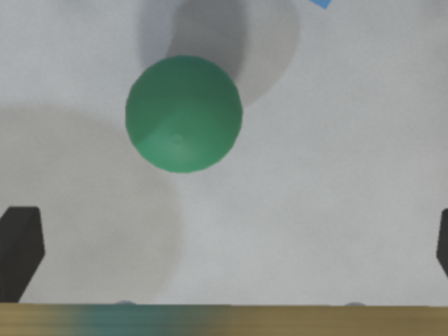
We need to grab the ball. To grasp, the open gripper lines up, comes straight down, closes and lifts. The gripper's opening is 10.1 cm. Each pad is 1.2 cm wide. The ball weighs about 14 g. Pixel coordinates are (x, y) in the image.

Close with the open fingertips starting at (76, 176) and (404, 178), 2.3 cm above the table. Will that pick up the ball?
No.
